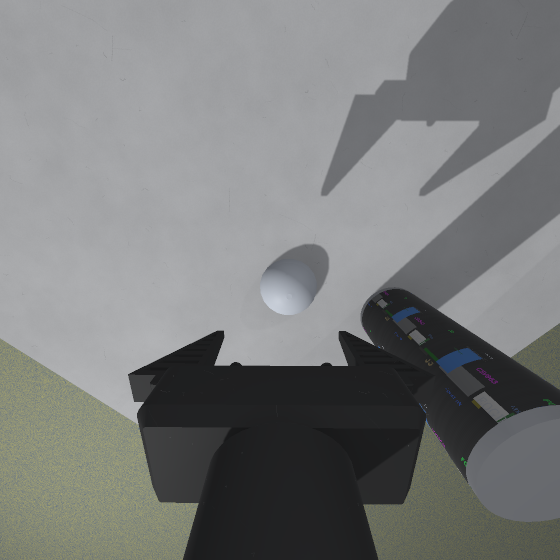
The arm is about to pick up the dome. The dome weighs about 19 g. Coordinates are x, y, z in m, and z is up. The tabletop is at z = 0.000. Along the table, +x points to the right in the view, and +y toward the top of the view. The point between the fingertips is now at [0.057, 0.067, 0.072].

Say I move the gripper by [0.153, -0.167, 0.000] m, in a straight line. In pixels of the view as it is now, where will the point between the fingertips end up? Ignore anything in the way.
[473, 520]

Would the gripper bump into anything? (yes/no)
yes

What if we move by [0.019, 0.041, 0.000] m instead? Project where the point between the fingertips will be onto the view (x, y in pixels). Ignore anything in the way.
[316, 267]

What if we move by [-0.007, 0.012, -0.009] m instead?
[269, 310]

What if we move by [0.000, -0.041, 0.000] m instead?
[281, 390]

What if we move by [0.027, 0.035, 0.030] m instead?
[343, 297]
